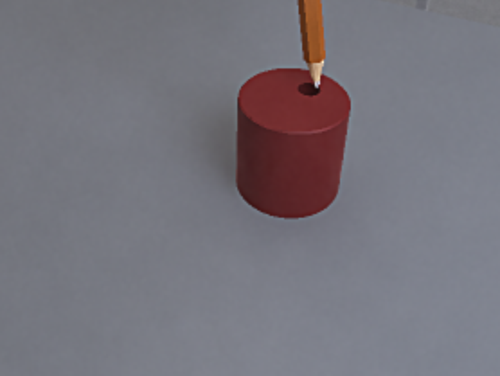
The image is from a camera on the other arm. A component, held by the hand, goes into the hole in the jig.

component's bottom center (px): (317, 87)
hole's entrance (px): (309, 89)
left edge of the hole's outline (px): (297, 88)
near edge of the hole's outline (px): (308, 95)
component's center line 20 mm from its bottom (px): (313, 47)
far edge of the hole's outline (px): (309, 82)
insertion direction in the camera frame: [-0.05, 0.86, 0.51]
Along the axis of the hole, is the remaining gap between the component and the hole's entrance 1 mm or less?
yes
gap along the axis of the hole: 0.5 mm
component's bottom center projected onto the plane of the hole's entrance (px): (316, 88)
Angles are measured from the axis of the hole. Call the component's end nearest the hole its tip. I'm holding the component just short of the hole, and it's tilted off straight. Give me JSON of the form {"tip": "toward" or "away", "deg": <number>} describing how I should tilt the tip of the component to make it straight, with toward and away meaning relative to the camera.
{"tip": "away", "deg": 4}
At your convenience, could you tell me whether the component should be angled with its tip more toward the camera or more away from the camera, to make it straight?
Away
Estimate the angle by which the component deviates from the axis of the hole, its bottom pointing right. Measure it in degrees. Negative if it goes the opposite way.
10
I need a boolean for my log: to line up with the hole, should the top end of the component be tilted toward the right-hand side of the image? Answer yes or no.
yes
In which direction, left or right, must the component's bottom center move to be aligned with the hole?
left
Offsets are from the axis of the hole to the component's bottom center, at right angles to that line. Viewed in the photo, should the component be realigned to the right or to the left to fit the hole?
Left
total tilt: 10 deg
